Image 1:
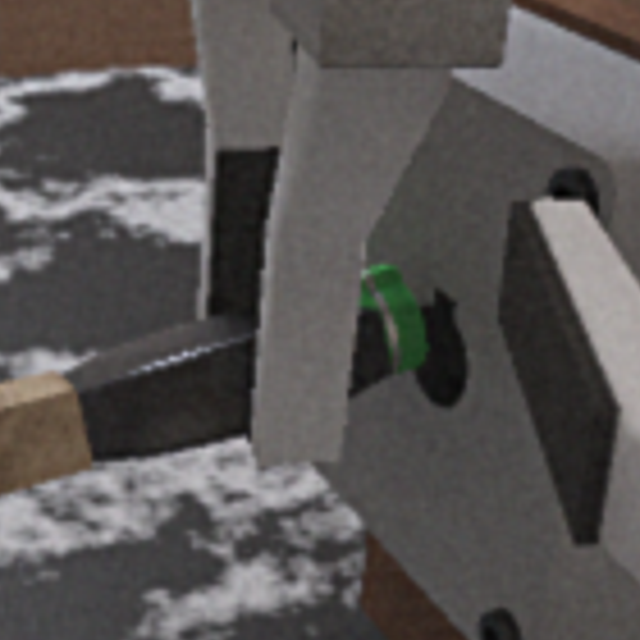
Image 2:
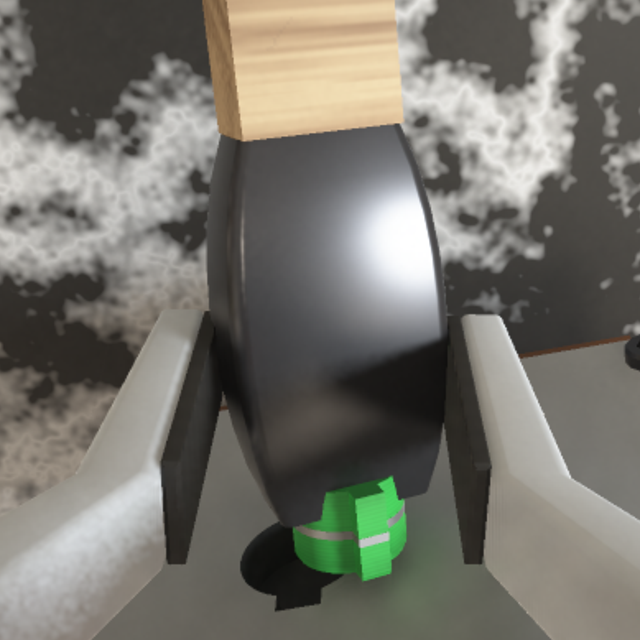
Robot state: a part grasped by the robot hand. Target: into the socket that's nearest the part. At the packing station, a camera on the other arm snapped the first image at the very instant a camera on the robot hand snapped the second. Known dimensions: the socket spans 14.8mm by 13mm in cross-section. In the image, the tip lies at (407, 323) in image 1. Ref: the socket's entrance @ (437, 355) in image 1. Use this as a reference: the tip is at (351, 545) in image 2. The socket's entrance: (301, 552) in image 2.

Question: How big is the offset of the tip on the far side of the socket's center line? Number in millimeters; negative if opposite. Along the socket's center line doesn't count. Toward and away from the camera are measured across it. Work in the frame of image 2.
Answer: -2.9
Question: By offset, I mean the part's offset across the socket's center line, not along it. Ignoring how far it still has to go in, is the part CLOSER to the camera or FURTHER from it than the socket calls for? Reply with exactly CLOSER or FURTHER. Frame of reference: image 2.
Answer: CLOSER
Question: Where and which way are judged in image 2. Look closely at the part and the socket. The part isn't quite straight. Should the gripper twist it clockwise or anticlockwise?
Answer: clockwise
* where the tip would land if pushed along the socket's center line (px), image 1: (415, 321)
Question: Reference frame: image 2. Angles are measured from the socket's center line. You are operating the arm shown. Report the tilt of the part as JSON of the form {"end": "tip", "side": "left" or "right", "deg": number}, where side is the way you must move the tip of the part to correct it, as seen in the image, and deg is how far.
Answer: {"end": "tip", "side": "right", "deg": 7.6}
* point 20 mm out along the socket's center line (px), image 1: (292, 381)
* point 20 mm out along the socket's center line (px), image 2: (257, 390)
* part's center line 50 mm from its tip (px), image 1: (8, 435)
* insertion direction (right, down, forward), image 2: [0.16, 0.88, 0.44]
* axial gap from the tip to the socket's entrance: 1.3 mm
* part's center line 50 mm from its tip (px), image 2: (301, 42)
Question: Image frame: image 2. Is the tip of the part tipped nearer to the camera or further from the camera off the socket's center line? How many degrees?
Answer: nearer, 9.3°
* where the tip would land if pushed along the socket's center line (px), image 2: (353, 555)
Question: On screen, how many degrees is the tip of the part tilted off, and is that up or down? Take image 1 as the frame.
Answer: 5.9°, up
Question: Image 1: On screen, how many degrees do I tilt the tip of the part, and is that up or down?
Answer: 5.9°, down
